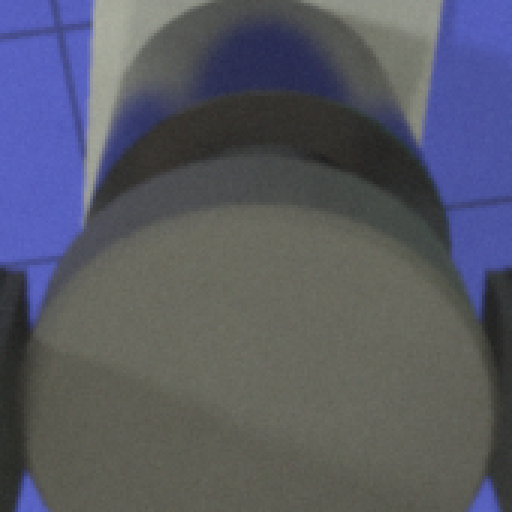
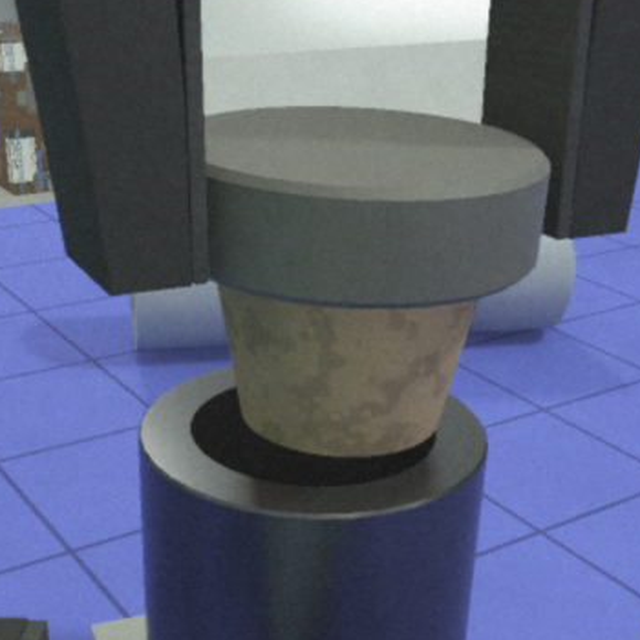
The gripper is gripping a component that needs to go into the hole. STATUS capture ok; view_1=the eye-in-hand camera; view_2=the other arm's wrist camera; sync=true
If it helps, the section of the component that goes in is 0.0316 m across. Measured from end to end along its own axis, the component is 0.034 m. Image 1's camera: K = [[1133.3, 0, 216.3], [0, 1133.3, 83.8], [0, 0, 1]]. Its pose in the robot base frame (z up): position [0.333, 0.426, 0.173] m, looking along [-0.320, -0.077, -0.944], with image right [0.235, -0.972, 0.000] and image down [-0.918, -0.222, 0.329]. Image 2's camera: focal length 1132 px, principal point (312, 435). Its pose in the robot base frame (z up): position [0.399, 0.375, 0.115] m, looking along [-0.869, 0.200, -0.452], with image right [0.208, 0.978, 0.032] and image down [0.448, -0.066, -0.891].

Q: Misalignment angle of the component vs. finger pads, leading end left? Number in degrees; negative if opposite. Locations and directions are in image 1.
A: -1
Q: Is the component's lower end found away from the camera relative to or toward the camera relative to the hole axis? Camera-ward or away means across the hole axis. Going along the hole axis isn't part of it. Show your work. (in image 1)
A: Image 1: leading end at (251, 252), hole at (266, 265)
Image 2: leading end at (340, 411), hole at (313, 426)
Let g be the gap along the axis, d the offset away from image 1's camera, and s the offset to the right in image 1
s ≈ -1.6 mm
In image 1 it looks -1.6 mm out along the axis: 0.48 g + 0.88 d + 0.01 s = -1.6
In image 2 it looks 2.1 mm out along the axis: 0.9 g + 0.38 d - 0.23 s = 2.1
Solving: g = 3.5 mm, d = -3.7 mm
Answer: toward
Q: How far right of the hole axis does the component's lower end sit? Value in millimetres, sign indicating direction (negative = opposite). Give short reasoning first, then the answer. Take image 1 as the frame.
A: Leading end at (251, 252), hole at (266, 265)
Gap along the axis ≈ 3.5 mm
Pushed straight in, it lands at (251, 239)
Its miss has a component of 13.3 px left
Scale that way ≈ 8.17 px/mm
Offset = 13.3 / 8.17 = 1.6 mm
Answer: -1.6
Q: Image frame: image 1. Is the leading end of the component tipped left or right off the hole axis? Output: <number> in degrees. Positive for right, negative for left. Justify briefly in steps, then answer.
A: Leading end at (251, 252)
30 mm back along its center line: (256, 402)
If it were straight, that would be at (261, 402)
The difference has a component of 4.4 px left
At about 10.63 px/mm, that's 4.4 / 10.63 = 0.4 mm
Its tail end leans asin(0.4 / 30) = 1° that way, so its leading end points right
Answer: +1
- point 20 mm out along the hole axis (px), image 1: (274, 356)
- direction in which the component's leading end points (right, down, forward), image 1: [0.01, -0.33, 0.94]
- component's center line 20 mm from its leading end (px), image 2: (349, 260)
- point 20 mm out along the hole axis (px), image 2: (318, 281)
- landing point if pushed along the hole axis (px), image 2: (338, 435)
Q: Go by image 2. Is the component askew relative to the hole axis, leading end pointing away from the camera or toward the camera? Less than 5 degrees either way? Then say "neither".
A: neither
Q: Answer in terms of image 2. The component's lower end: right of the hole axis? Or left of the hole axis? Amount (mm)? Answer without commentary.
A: right, 3.4 mm
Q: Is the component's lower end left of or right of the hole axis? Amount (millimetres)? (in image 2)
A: right, 3.4 mm
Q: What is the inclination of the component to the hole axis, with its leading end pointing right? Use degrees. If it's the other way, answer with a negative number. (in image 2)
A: -1
